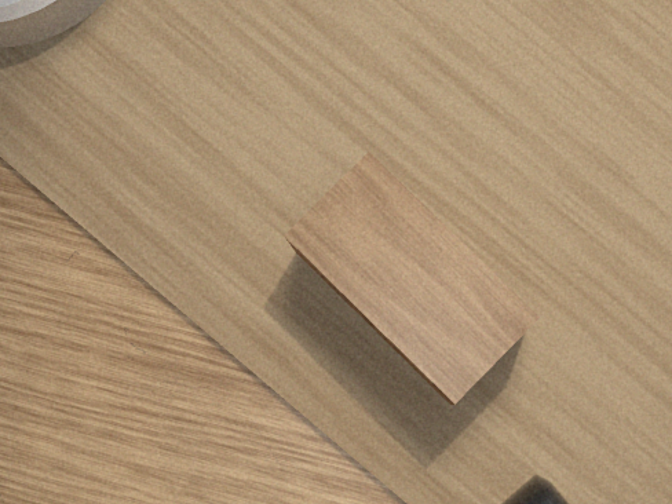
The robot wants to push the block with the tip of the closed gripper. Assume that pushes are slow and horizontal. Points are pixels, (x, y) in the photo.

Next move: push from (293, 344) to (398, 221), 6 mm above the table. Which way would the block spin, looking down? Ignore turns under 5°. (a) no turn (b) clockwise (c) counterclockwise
b
